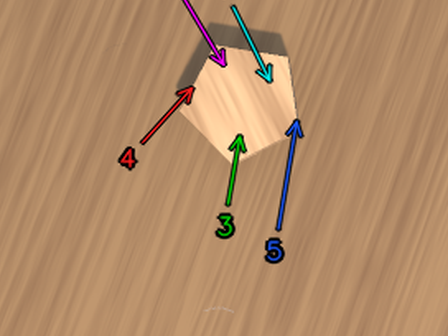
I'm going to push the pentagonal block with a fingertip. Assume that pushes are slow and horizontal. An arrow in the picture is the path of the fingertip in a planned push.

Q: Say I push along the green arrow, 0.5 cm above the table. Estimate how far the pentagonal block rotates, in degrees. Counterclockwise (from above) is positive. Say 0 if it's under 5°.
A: 0
